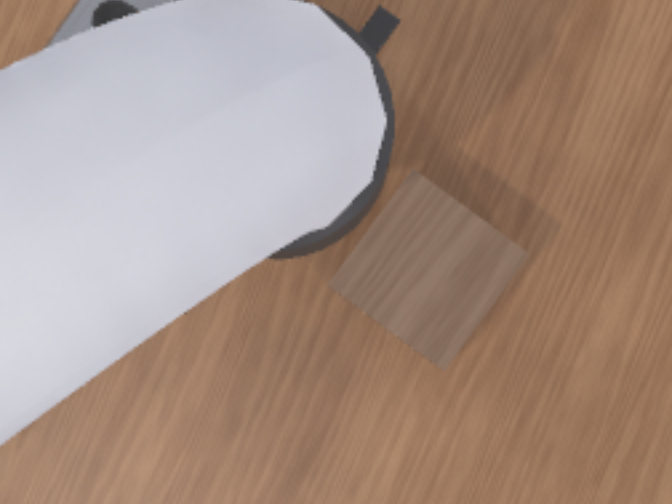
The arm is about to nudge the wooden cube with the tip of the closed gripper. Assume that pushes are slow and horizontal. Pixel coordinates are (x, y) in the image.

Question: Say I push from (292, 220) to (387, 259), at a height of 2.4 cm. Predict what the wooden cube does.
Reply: It slides along with almost no turn.
